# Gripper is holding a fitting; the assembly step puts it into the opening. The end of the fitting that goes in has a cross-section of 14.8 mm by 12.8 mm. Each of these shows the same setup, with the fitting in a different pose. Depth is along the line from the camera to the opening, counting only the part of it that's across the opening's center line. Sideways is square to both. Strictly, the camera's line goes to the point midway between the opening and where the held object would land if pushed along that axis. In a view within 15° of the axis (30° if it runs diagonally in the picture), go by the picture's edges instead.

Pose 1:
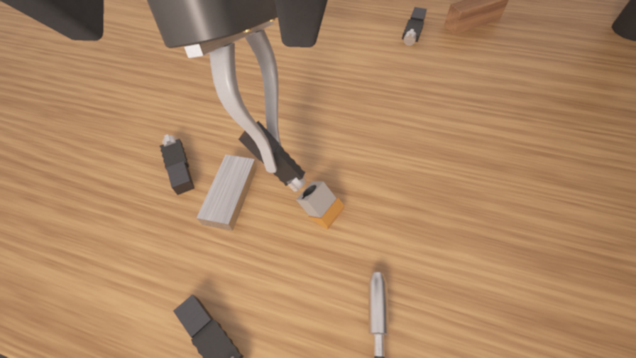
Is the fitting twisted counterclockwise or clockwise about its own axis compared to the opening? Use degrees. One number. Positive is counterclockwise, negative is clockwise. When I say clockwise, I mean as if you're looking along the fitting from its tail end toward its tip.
25
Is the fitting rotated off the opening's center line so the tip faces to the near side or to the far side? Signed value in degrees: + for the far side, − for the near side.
2
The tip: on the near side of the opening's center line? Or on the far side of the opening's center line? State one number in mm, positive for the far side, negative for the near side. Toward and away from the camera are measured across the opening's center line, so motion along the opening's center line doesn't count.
5.7
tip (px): [300, 184]
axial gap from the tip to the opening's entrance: 6.8 mm

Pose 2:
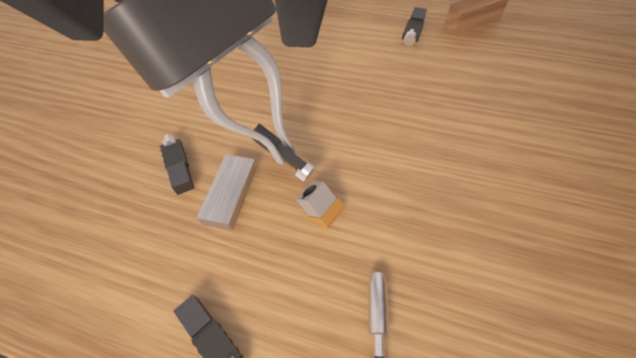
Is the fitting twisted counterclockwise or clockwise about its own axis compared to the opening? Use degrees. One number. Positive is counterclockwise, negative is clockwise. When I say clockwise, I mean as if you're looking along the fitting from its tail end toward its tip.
-17
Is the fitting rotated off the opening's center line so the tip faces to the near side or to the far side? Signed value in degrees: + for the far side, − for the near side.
-32
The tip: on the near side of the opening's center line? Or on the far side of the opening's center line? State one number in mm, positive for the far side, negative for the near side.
12.7
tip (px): [310, 173]
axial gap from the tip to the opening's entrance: 5.7 mm

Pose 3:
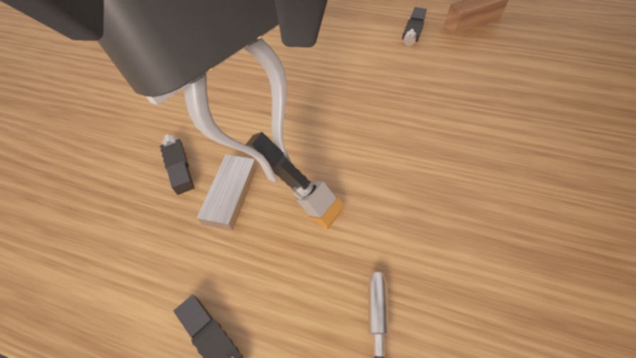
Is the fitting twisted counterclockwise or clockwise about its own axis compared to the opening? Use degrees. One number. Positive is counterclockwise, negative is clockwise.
3
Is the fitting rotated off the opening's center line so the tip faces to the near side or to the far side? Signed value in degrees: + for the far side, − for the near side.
3
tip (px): [306, 190]
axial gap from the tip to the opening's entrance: 1.2 mm

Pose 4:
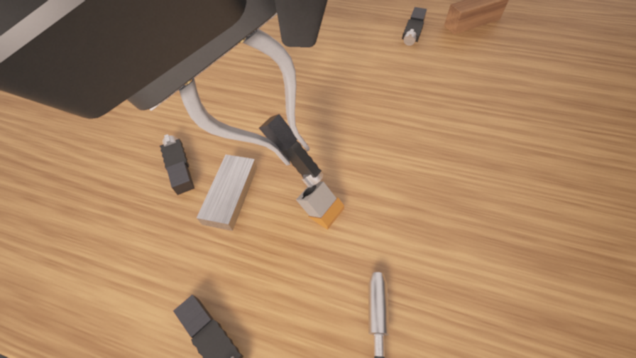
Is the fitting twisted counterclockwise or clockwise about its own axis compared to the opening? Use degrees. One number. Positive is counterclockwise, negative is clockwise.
-1
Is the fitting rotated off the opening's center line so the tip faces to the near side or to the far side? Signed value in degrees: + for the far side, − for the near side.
0
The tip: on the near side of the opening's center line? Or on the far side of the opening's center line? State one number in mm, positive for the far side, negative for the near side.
0.0
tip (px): [316, 179]
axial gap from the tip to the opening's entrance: 3.4 mm

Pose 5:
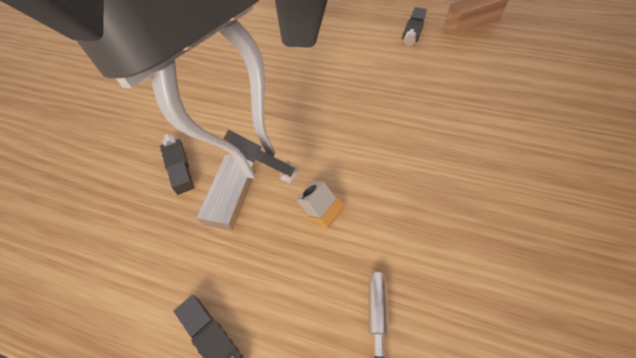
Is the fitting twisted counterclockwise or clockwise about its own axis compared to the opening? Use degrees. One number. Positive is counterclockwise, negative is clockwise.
-14
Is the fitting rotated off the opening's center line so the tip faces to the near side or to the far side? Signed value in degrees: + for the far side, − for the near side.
12
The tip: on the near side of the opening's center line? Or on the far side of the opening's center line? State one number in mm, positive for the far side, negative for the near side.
5.4
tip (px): [294, 173]
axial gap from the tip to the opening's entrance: 17.1 mm

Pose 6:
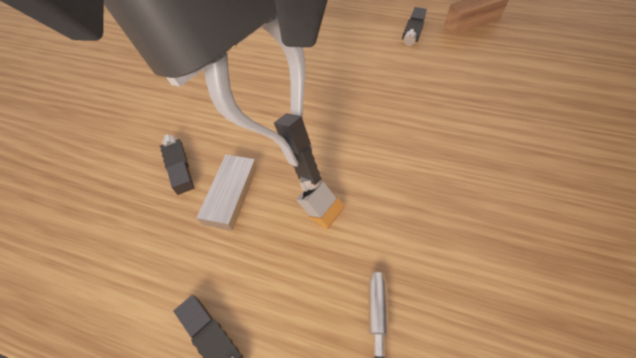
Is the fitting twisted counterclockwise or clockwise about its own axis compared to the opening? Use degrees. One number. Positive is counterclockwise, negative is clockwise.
0
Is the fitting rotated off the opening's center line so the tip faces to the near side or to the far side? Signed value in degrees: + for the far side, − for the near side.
17
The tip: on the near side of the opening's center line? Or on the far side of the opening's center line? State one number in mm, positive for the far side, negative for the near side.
-2.0
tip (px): [311, 184]
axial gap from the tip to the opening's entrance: 3.9 mm

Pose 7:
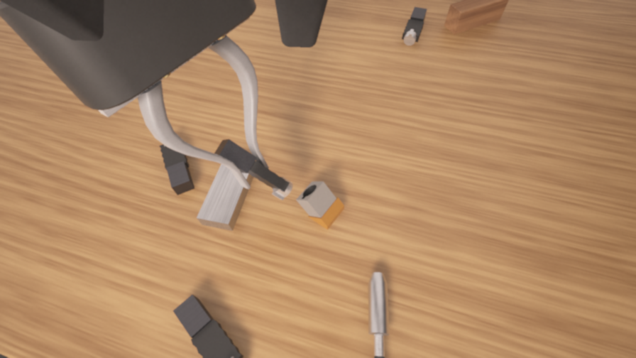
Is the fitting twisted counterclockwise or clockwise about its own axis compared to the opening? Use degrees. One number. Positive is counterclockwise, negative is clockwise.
-4
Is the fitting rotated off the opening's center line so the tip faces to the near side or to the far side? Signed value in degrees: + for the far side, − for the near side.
6
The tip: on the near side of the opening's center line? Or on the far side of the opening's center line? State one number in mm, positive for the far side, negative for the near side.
-3.9
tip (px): [287, 190]
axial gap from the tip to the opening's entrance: 13.3 mm

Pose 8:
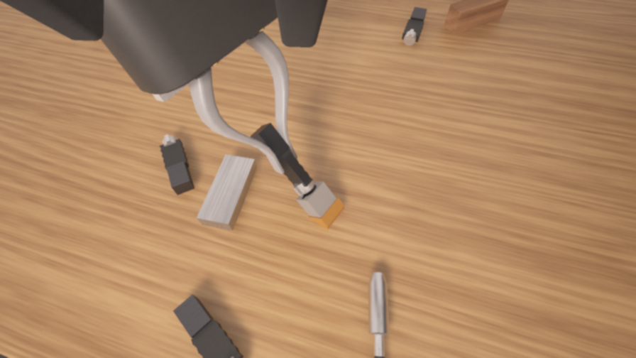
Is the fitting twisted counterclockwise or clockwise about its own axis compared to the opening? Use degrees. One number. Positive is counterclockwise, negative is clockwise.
0
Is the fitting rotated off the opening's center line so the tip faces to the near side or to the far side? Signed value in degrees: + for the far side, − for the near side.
0
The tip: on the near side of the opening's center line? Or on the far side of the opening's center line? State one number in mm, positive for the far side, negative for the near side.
0.0
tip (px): [307, 188]
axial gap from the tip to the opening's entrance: 2.4 mm
